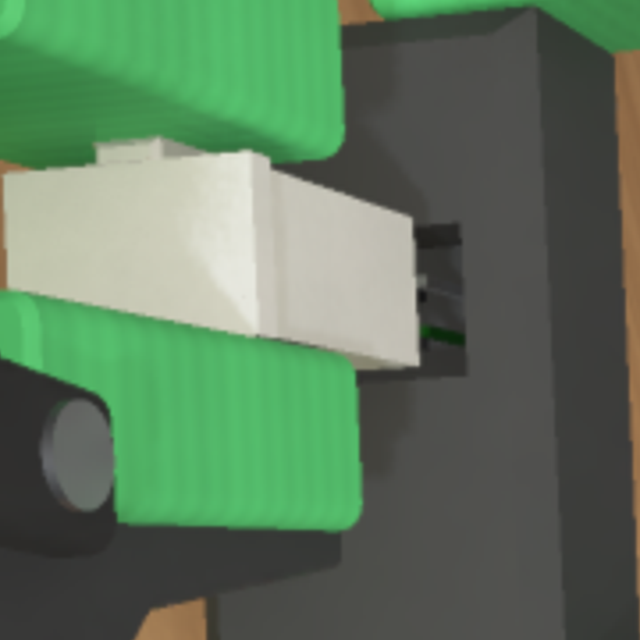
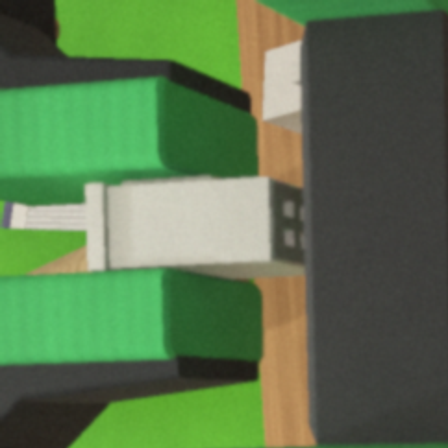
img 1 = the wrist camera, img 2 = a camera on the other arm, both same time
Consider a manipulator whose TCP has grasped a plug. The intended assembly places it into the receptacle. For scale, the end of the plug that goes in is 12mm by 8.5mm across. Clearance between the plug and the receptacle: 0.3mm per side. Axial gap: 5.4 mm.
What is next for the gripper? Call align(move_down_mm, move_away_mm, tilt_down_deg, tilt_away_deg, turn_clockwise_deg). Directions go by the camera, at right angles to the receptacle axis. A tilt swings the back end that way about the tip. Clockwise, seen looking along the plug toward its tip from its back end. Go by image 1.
align(-0.3, -0.1, 0, 0, 0)
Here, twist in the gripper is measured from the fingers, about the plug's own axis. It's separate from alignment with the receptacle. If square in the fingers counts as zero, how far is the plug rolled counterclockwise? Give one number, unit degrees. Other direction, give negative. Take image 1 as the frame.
0.0
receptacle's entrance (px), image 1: (365, 306)
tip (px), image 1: (321, 300)
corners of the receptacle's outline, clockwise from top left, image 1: (265, 238), (460, 222), (467, 375), (272, 389)
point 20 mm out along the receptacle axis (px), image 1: (196, 263)
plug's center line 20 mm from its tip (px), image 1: (136, 255)
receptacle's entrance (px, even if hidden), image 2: (351, 222)
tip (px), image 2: (305, 227)
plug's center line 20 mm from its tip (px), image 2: (138, 236)
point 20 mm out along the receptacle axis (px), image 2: (180, 231)
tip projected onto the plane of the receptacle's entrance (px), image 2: (352, 225)
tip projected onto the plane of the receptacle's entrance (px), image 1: (362, 310)
